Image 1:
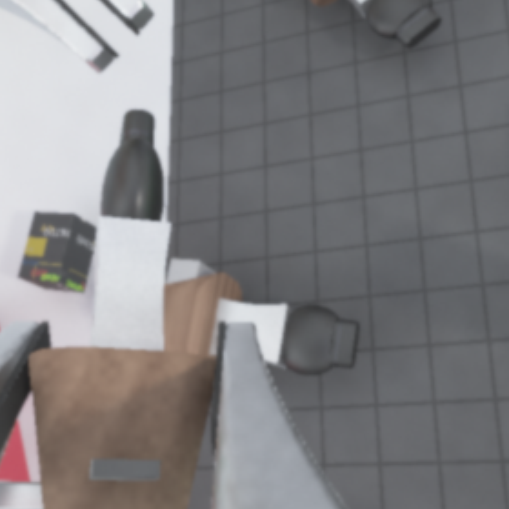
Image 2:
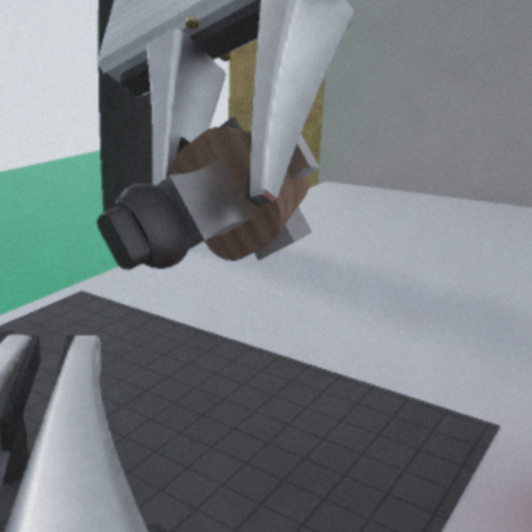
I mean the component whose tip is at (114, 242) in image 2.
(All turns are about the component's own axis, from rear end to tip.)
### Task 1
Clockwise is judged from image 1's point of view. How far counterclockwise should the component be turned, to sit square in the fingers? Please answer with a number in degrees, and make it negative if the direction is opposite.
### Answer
14
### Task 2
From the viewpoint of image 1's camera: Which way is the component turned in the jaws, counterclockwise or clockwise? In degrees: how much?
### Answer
Clockwise, 14°
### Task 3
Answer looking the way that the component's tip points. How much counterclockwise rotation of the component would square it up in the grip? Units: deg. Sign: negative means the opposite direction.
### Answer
14
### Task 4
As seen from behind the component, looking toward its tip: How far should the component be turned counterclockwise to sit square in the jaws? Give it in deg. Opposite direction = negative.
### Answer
14
